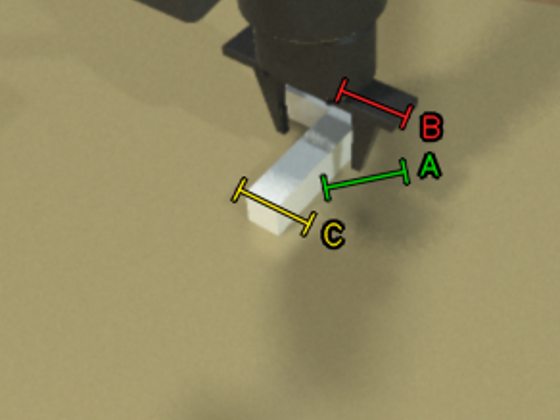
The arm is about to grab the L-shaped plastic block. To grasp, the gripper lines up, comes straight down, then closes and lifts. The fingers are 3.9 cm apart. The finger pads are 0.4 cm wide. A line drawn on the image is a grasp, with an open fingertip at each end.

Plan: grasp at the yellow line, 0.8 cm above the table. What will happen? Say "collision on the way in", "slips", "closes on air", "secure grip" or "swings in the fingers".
secure grip
